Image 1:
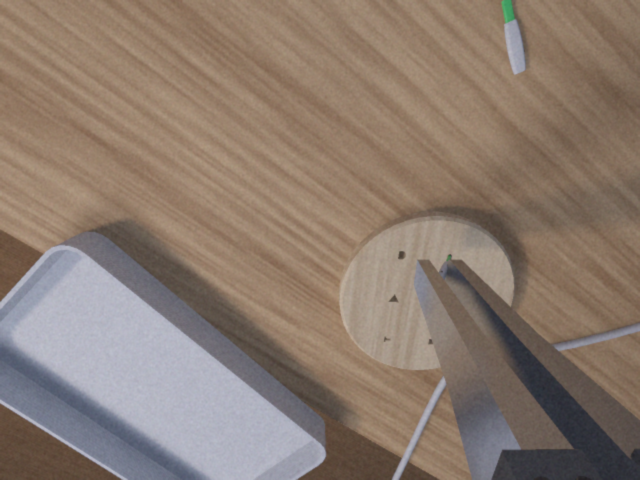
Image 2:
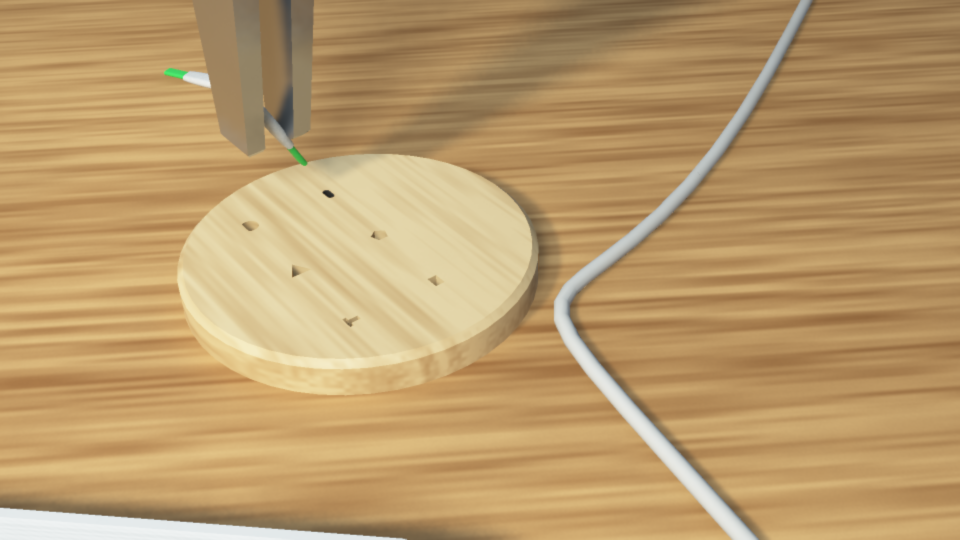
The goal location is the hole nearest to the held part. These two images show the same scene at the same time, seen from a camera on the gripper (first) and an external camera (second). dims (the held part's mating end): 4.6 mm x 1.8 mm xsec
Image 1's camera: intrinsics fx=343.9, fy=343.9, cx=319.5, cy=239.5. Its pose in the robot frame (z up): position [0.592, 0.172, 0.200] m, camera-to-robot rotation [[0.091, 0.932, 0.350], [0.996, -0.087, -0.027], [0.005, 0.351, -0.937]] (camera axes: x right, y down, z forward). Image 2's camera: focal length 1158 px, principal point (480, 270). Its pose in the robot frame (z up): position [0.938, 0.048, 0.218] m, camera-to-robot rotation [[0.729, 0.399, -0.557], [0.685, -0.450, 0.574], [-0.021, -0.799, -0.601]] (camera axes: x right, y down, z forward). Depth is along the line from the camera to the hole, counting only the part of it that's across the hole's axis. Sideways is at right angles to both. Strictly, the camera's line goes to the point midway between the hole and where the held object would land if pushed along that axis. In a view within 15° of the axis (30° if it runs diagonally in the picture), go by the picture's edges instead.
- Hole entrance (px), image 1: (449, 258)
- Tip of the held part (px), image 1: (449, 258)
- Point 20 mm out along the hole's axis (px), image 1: (462, 272)
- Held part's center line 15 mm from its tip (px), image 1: (444, 269)
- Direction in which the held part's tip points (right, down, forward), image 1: [0.47, -0.33, 0.82]
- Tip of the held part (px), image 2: (302, 162)
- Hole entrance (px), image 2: (328, 193)
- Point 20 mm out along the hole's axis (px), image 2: (322, 141)
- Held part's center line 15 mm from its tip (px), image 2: (279, 134)
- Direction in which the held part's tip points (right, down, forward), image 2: [0.36, 0.50, 0.79]
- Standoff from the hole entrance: 12 mm
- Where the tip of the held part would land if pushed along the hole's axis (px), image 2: (307, 193)
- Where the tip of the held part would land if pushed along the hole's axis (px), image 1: (441, 250)

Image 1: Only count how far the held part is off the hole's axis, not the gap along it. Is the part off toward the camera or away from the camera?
toward the camera

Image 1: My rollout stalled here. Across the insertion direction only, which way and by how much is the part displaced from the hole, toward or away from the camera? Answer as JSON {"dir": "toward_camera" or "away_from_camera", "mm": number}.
{"dir": "toward_camera", "mm": 7}

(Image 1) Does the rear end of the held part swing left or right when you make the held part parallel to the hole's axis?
Right

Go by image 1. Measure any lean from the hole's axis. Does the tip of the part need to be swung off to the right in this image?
No.

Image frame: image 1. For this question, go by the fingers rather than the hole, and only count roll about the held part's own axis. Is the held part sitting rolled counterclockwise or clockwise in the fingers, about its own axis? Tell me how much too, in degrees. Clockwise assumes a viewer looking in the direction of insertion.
Unclear from this view: probably between 5° clockwise and 24° counterclockwise. A closer look or another angle would help.

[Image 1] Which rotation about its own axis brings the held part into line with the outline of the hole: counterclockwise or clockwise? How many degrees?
Hard to tell from this view: probably between 22° clockwise and 8° counterclockwise. I'd look again from closer, or from another side.

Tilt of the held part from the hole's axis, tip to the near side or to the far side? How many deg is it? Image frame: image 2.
17° to the far side

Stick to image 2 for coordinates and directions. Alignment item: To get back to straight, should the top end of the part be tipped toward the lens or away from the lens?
The top end should be tipped 17° away from the lens.

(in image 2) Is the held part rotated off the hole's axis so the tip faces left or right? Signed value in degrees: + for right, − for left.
23

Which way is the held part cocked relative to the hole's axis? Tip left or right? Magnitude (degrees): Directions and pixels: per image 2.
23° right

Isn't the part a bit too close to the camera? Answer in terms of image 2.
No
